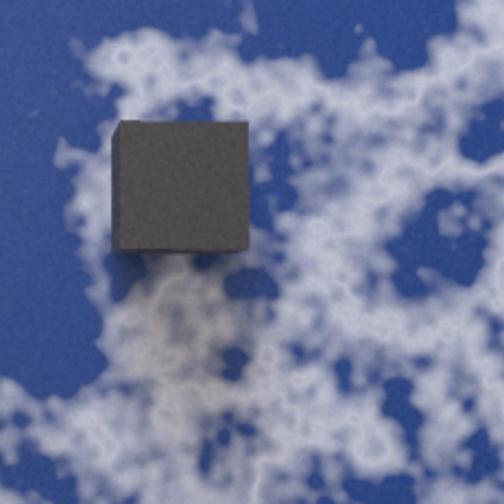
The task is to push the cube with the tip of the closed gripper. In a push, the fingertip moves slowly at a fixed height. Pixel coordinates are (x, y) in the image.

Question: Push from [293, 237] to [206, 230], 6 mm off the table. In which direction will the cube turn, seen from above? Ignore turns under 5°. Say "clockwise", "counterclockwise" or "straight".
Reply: clockwise
